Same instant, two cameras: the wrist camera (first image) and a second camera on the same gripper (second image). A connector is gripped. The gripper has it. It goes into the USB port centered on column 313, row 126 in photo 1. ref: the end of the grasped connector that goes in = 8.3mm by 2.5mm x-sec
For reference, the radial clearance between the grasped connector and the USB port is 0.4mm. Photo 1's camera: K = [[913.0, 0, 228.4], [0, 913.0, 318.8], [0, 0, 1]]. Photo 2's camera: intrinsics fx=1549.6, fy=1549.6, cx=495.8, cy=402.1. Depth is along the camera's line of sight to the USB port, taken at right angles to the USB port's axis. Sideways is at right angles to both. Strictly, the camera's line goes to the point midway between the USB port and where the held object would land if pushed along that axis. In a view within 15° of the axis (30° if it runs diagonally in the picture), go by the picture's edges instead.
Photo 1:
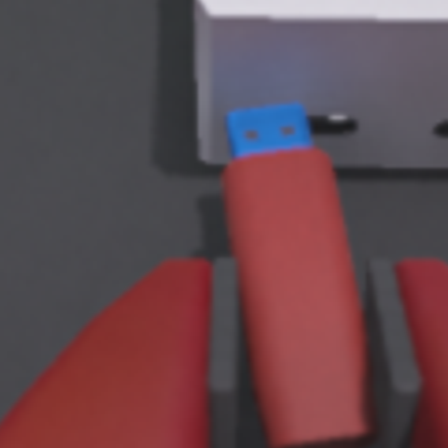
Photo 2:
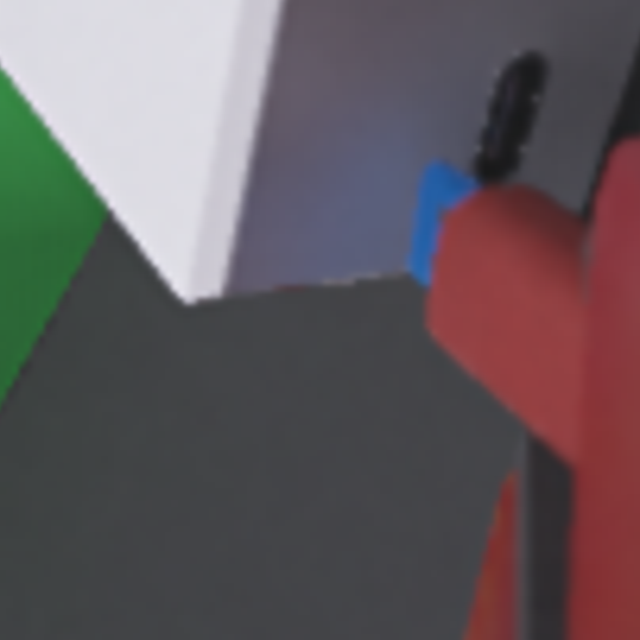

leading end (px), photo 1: (264, 112)
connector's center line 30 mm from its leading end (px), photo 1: (313, 390)
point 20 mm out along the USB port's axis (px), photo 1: (316, 298)
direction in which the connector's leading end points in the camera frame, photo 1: [-0.13, -0.92, 0.36]
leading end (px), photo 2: (429, 218)
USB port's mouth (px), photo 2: (509, 121)
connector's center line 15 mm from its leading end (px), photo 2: (560, 323)
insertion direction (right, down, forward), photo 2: [-0.55, -0.60, 0.58]
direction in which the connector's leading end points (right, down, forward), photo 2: [-0.54, -0.49, 0.69]
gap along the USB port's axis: 2.0 mm
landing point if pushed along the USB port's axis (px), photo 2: (413, 202)
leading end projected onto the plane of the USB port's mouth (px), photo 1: (264, 95)
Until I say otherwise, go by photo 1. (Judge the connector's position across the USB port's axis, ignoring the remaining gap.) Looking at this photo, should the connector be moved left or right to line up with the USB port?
It should be moved right.
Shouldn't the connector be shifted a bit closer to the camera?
No
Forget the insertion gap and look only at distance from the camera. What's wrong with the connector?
Too close to the camera.
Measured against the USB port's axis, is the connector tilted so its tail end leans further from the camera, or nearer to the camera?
nearer
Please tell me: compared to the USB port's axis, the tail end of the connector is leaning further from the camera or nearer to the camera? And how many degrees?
nearer, 3°
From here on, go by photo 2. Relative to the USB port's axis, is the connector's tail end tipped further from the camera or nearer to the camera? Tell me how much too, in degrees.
nearer, 8°
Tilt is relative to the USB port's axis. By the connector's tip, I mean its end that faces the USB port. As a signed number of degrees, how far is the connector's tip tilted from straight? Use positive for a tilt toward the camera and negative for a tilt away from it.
-8°
